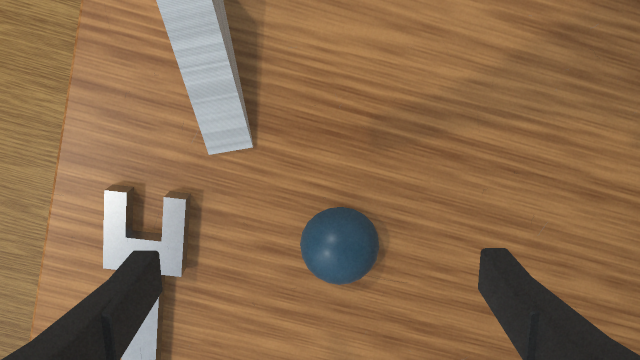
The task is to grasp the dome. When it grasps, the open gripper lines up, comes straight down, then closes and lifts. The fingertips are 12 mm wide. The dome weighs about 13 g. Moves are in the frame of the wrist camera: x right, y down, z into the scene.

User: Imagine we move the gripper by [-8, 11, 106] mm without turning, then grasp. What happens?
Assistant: It slips out of the fingers as they lift.
